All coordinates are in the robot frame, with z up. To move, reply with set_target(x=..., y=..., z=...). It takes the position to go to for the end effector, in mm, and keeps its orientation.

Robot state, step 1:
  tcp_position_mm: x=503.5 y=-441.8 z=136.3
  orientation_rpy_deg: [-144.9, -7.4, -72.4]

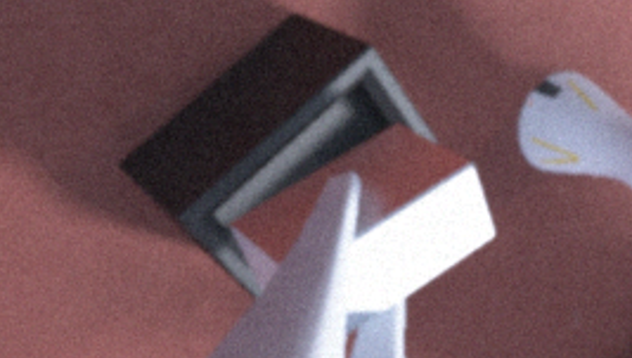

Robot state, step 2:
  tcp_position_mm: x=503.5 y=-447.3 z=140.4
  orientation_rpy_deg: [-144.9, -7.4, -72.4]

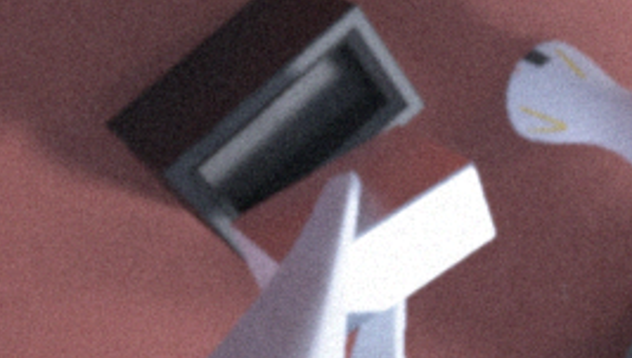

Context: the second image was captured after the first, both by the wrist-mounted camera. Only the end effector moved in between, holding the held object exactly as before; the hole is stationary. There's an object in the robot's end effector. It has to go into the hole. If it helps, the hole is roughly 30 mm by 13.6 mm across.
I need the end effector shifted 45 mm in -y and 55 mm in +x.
set_target(x=558.5, y=-492.3, z=140.4)

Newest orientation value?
[-144.9, -7.4, -72.4]
